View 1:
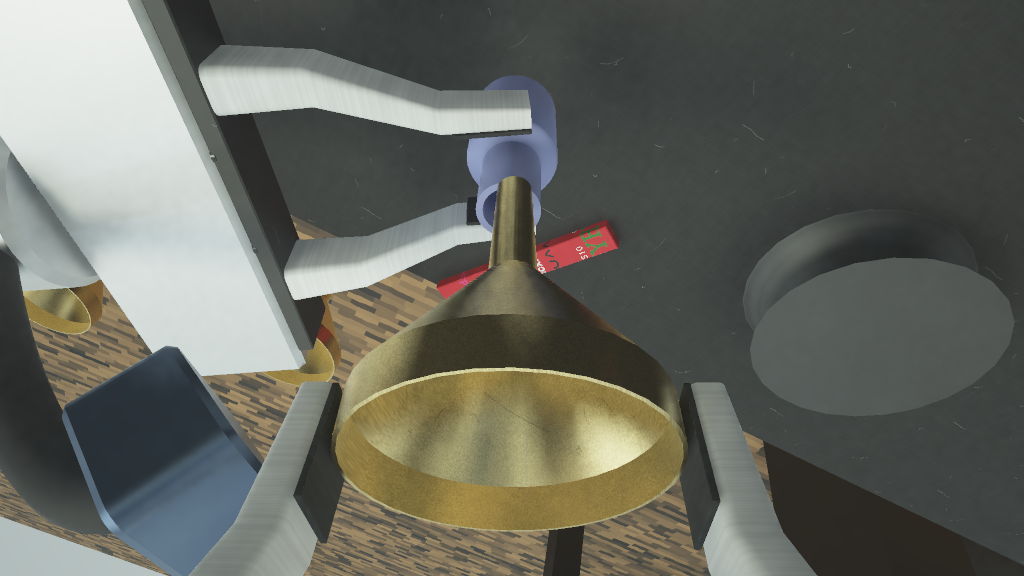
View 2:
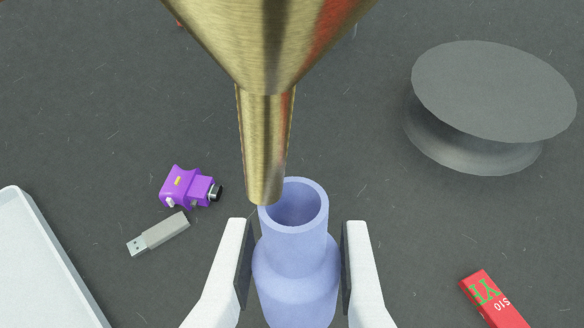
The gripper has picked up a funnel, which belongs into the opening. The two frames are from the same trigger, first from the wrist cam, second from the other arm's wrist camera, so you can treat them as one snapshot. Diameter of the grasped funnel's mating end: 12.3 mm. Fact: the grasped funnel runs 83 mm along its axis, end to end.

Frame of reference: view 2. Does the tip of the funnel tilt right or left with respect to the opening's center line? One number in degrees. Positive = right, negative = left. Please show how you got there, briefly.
Tip at (264, 191)
30 mm back along its center line: (265, 97)
If it were straight, that would be at (249, 98)
The difference has a component of 15.5 px right
At about 4.85 px/mm, that's 15.5 / 4.85 = 3.2 mm
Its back end leans asin(3.2 / 30) = 6° that way, so its tip points left
Answer: -6
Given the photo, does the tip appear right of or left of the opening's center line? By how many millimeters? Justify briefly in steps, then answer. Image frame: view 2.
Tip at (264, 191), opening at (292, 202)
Gap along the axis ≈ 1.6 mm
Pushed straight in, it lands at (264, 195)
Its miss has a component of 27.1 px left
Scale that way ≈ 3.67 px/mm
Offset = 27.1 / 3.67 = 7.4 mm
Answer: 7.4 mm left
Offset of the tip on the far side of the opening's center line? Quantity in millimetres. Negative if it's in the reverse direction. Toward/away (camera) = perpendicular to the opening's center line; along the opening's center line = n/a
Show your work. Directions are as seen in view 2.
View 2: tip at (264, 191), opening at (292, 202)
View 1: tip at (514, 190), opening at (508, 210)
Let g be the gap along the axis, d the offset away from view 2's camera, and s the offset to the right in view 2
s ≈ -7.4 mm
In view 2 it looks 3.5 mm out along the axis: 0.62 g + 0.79 d + 0.05 s = 3.5
In view 1 it looks 1.3 mm across the axis (right is positive): 0.95 d + 0.3 s = 1.3
Solving: g = 1.5 mm, d = 3.7 mm
Answer: 3.7
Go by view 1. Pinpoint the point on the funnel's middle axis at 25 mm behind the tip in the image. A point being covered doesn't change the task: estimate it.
(513, 251)
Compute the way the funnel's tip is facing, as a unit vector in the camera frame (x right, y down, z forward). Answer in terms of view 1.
[0.01, -0.74, 0.68]
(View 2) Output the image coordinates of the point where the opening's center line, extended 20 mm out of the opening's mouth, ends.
(289, 147)
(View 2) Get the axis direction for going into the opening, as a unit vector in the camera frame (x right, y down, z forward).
[0.04, 0.70, 0.71]
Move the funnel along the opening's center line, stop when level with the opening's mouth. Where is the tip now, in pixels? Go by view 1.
(514, 187)
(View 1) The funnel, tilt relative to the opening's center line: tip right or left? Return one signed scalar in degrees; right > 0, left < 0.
-2
